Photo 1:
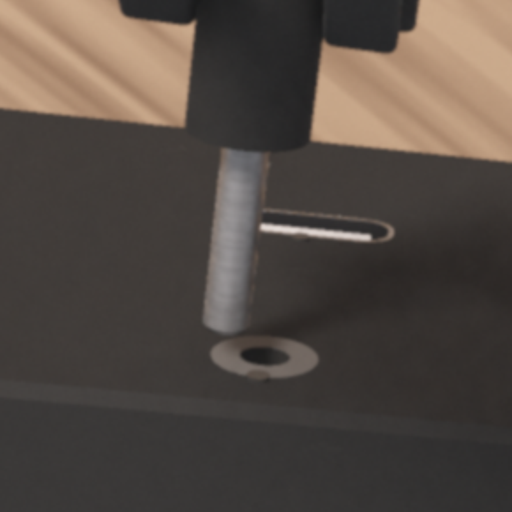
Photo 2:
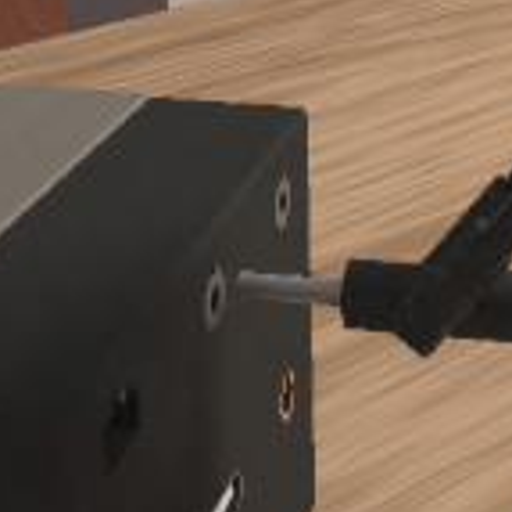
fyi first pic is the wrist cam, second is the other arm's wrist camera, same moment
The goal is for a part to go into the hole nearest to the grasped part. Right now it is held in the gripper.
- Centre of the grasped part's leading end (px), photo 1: (225, 328)
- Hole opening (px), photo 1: (264, 356)
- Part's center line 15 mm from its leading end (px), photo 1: (244, 165)
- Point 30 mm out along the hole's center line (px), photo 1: (294, 23)
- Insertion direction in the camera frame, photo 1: [-0.12, 0.97, 0.23]
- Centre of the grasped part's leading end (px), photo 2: (237, 285)
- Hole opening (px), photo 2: (214, 298)
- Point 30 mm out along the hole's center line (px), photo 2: (407, 317)
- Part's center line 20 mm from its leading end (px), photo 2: (362, 294)
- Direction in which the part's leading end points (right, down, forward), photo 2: [-0.96, -0.03, 0.29]
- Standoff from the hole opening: 3 mm
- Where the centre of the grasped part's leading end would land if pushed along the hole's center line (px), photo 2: (221, 283)
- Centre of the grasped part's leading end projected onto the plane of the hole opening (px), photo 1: (223, 356)
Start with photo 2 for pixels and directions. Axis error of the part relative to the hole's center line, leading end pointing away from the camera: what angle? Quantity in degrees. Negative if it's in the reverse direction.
3
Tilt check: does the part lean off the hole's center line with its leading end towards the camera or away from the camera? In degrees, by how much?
3° away
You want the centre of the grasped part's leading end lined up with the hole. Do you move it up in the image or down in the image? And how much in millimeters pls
2 mm down
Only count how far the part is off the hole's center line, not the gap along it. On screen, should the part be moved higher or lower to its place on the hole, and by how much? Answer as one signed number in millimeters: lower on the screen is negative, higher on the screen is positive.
-2 mm
